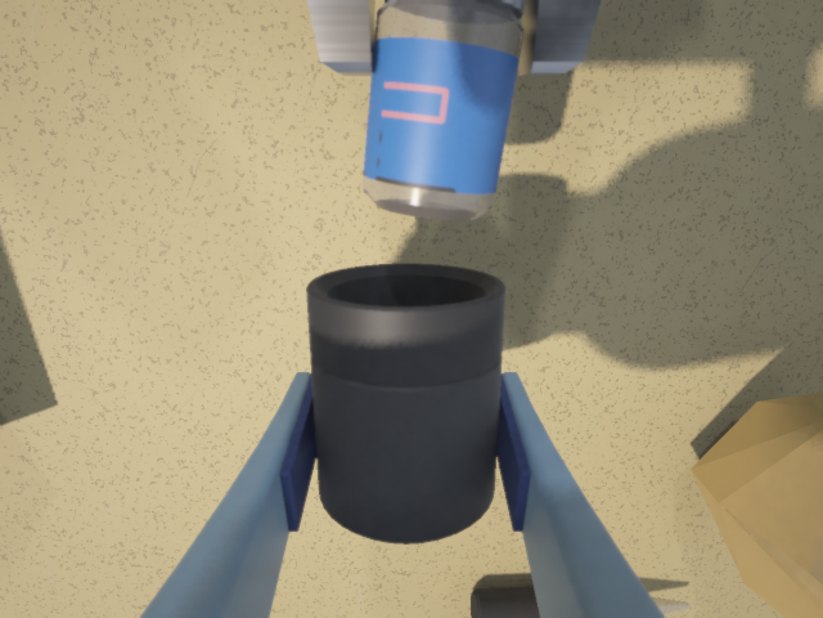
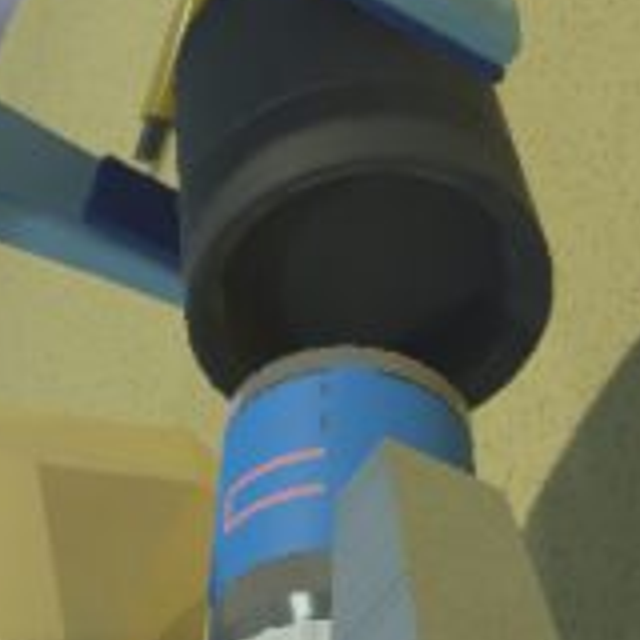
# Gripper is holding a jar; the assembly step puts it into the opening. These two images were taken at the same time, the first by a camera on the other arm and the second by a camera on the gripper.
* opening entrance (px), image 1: (406, 281)
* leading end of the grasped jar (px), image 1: (426, 209)
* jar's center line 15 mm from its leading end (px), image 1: (438, 112)
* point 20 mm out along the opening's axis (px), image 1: (405, 164)
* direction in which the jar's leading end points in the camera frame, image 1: [-0.12, 0.93, 0.35]
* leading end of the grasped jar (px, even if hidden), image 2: (348, 419)
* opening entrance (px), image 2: (371, 309)
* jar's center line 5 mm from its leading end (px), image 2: (347, 461)
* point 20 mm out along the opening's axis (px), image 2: (399, 457)
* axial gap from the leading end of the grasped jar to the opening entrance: 13 mm
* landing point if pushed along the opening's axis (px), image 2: (334, 327)
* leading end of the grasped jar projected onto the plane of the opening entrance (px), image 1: (425, 284)
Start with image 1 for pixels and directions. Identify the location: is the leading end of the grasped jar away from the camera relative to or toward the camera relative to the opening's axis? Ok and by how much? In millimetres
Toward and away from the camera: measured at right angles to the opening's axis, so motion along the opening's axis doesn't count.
2 mm toward
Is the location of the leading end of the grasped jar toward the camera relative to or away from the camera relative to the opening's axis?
toward
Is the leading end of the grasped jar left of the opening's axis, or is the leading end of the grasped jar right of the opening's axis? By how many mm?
3 mm right
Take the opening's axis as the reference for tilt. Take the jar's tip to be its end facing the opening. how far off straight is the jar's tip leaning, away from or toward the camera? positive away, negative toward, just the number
+4°
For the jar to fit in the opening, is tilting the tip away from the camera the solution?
No
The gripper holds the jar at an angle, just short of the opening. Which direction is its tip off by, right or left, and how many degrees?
Left, 7 degrees
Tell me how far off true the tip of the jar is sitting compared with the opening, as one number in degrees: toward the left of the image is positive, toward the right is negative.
7°
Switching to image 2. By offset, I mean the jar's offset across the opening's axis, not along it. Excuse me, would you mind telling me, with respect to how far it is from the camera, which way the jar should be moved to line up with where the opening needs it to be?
Nearer the camera
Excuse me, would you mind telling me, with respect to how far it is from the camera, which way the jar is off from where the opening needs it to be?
Too far from the camera
